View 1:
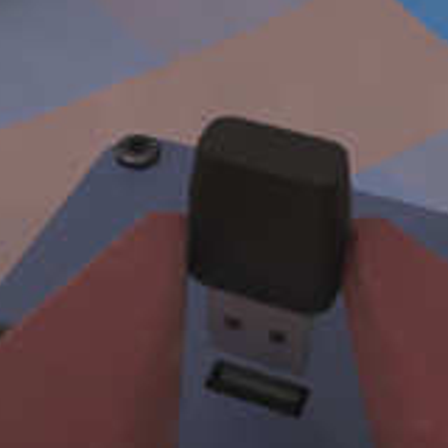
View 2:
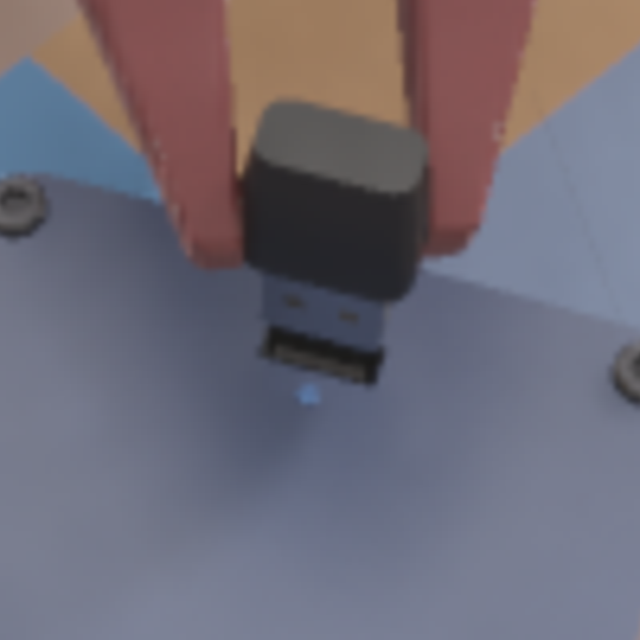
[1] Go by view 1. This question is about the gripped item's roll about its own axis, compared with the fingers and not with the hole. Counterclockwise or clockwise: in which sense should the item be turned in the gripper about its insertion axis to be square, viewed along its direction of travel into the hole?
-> Counterclockwise
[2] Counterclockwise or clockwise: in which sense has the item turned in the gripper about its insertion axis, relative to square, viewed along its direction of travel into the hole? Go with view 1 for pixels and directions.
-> Clockwise
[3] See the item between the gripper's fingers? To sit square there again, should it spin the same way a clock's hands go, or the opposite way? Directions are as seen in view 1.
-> It should spin the opposite way to a clock's hands, by 21°.
